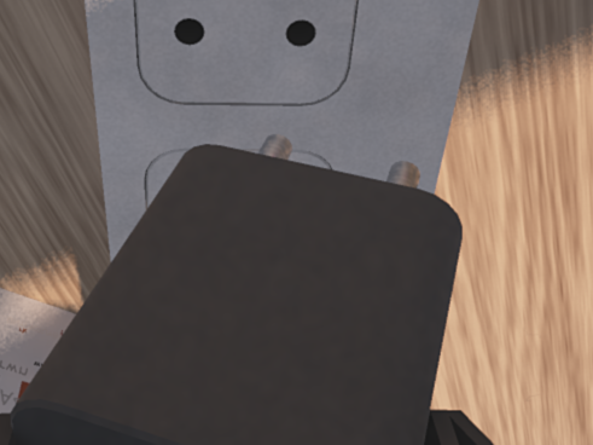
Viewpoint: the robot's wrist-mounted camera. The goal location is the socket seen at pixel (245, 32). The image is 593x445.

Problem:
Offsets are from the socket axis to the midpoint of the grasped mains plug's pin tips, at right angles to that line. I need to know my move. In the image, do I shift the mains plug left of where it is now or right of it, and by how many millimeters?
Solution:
Left of it, 13 mm
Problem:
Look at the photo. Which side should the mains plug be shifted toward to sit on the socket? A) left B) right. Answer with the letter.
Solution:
A
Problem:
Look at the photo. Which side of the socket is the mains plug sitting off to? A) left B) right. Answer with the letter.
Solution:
B
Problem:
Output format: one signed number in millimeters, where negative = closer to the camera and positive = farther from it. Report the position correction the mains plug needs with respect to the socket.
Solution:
-7
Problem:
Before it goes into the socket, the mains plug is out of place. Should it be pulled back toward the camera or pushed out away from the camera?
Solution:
Pulled back
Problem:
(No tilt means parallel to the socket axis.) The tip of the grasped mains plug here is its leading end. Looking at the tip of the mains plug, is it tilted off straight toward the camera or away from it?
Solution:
Away
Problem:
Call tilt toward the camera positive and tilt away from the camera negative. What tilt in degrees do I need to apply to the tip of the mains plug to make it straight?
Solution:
+4°
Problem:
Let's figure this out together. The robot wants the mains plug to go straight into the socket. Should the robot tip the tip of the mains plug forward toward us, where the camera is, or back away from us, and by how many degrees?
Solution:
Forward toward us, 4 degrees.
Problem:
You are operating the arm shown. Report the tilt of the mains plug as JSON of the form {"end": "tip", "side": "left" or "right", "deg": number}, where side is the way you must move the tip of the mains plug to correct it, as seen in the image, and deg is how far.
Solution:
{"end": "tip", "side": "left", "deg": 20}
